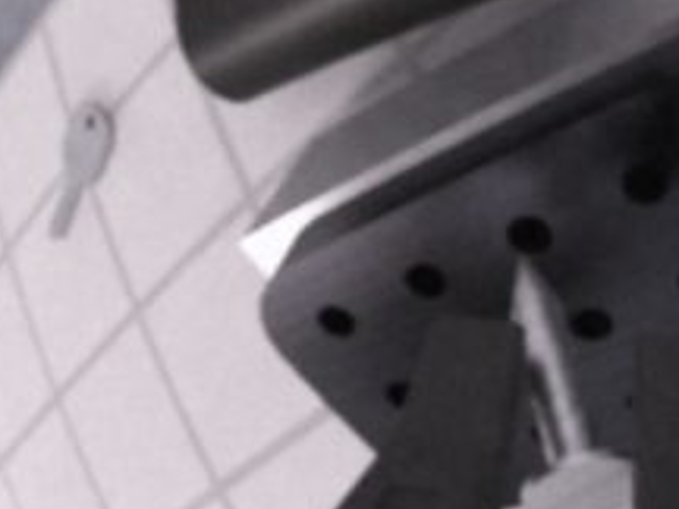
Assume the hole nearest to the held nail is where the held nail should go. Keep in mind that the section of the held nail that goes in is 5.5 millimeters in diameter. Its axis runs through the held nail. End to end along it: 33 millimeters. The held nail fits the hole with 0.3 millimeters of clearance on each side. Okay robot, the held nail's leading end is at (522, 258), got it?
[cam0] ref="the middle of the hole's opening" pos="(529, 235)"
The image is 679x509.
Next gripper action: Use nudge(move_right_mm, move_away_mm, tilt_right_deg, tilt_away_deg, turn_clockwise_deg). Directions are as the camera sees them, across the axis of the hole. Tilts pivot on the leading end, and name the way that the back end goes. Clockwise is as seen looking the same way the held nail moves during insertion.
nudge(0.3, 0.9, -18, -5, 0)
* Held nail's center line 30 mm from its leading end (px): (579, 469)
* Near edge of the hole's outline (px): (533, 215)
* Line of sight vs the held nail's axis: 45°
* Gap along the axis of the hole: 6.3 mm
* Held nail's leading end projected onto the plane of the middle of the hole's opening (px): (528, 229)
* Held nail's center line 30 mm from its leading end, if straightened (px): (486, 447)
